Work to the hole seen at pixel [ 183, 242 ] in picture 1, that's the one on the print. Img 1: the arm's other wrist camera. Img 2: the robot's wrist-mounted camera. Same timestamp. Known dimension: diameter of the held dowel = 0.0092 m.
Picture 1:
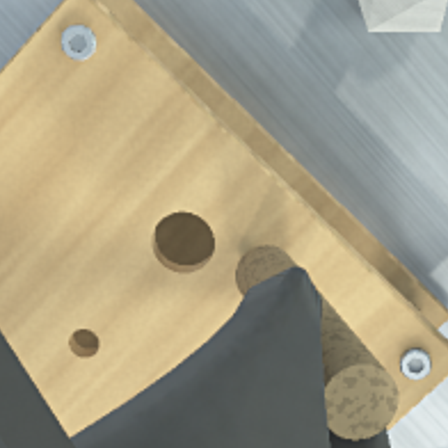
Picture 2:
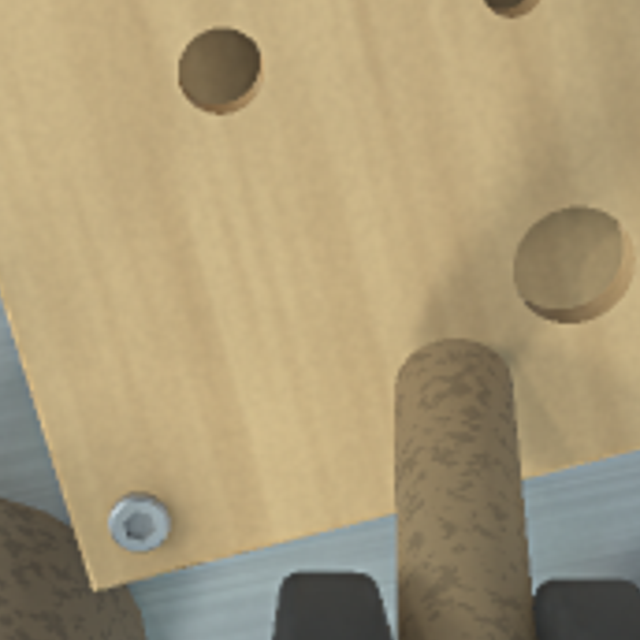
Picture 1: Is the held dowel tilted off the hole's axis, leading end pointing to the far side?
yes
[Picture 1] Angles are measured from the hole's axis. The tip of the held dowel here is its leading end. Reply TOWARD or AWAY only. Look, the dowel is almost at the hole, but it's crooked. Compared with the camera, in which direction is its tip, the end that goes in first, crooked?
AWAY
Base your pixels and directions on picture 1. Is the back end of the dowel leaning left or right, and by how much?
Right, 13°
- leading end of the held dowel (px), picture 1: (265, 274)
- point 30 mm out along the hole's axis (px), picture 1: (161, 303)
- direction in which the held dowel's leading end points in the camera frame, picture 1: [-0.24, -0.34, 0.91]
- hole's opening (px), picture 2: (574, 265)
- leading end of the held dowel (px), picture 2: (453, 388)
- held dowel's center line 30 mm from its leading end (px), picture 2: (464, 615)
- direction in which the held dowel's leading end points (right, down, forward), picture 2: [0.15, -0.54, 0.83]
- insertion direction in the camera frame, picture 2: [0.04, -0.35, 0.93]
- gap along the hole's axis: 4 mm
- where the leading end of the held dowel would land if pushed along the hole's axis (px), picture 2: (446, 374)
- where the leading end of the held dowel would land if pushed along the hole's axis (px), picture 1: (266, 267)
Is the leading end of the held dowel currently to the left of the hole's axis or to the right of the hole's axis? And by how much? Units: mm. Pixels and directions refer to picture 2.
left, 9 mm
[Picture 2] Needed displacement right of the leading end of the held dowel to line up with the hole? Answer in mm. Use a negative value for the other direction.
9
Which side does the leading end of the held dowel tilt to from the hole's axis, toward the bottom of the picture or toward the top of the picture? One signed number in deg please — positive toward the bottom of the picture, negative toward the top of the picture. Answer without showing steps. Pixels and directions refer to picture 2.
-12
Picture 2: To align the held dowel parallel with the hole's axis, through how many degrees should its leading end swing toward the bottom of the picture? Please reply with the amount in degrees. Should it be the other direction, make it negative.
12
